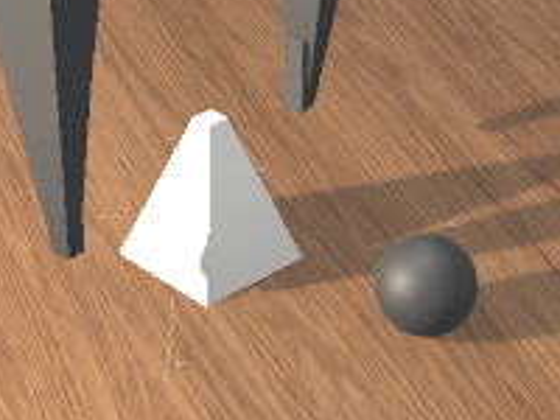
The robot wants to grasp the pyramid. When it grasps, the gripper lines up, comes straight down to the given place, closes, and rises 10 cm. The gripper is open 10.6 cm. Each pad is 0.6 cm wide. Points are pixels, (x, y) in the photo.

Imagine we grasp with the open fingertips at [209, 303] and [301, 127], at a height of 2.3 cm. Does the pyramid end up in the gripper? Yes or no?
No
